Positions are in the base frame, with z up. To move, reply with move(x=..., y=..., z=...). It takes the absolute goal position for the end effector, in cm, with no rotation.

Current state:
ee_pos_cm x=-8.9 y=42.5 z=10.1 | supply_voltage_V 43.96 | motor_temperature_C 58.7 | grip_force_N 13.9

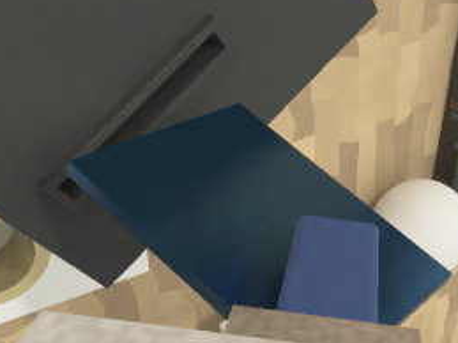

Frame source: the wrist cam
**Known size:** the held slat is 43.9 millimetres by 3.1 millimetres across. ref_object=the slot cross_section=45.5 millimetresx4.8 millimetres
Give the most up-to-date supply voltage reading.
43.96 V

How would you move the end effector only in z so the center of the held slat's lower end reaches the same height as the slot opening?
move(x=-8.9, y=42.5, z=9.2)
